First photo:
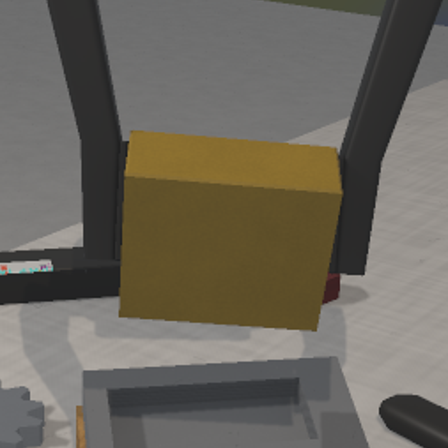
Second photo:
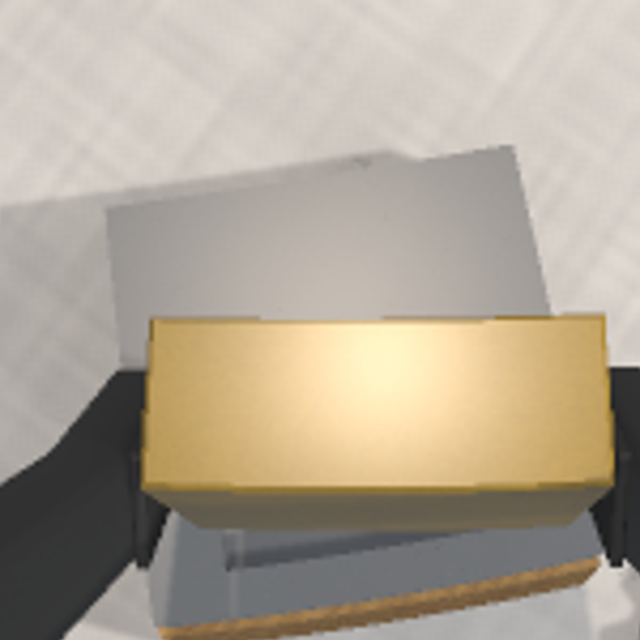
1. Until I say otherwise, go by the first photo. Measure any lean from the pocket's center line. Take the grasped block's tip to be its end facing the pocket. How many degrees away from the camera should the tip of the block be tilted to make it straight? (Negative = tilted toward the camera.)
-2°
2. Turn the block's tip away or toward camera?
toward
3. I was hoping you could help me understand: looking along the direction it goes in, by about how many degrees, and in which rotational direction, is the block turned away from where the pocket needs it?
10° clockwise
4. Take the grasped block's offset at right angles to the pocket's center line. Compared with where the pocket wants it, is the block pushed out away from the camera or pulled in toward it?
Pushed out
